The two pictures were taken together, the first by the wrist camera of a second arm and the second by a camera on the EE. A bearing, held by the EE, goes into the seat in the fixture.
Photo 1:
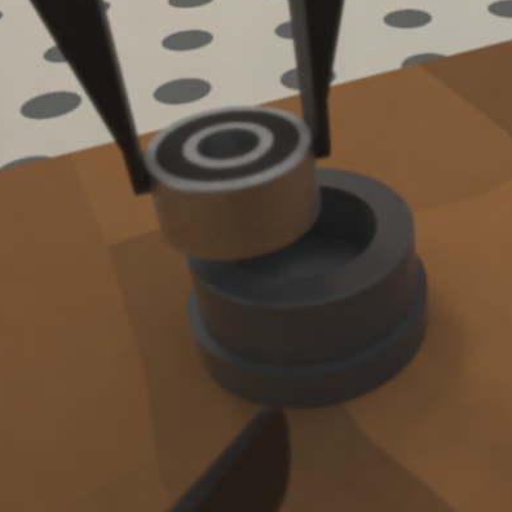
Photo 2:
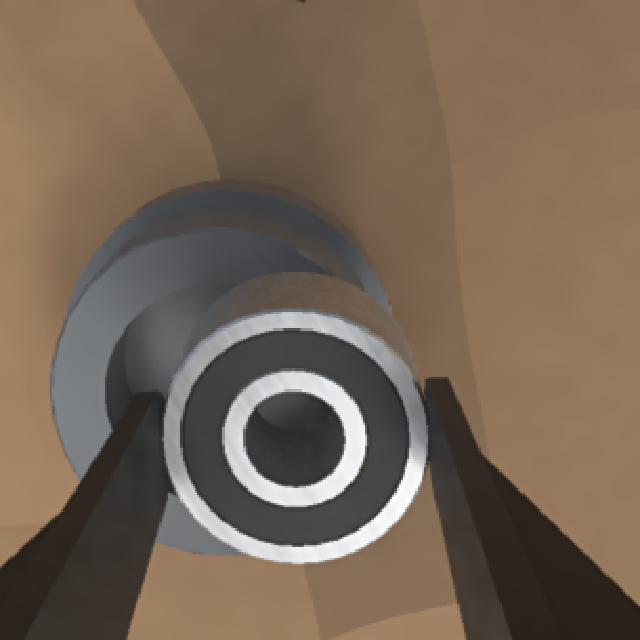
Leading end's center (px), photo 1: (241, 211)
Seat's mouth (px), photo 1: (300, 228)
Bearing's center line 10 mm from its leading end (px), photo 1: (231, 158)
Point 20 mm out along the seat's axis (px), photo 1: (287, 129)
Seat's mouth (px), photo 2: (217, 396)
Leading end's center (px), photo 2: (296, 388)
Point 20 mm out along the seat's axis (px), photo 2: (197, 471)
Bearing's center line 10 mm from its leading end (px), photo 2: (294, 427)
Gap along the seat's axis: 8.9 mm
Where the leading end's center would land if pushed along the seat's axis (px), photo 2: (298, 360)
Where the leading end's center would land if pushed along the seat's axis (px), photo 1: (249, 253)
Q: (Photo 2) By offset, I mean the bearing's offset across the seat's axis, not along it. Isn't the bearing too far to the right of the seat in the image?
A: Yes
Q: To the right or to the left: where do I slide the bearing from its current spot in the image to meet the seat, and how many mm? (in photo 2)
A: To the left, 8.6 mm
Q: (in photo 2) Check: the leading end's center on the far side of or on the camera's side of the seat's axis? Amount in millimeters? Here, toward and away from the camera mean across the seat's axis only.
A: 5.9 mm to the camera's side
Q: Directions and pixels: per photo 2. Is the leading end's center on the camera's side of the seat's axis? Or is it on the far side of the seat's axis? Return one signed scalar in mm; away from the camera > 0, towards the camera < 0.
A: -5.9
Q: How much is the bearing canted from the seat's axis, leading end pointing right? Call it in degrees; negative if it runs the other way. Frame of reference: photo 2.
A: -0.4
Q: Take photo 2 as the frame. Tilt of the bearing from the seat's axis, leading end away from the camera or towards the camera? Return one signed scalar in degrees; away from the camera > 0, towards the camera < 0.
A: -1.2
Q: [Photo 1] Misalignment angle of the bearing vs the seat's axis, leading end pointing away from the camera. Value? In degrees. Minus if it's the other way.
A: -1.3
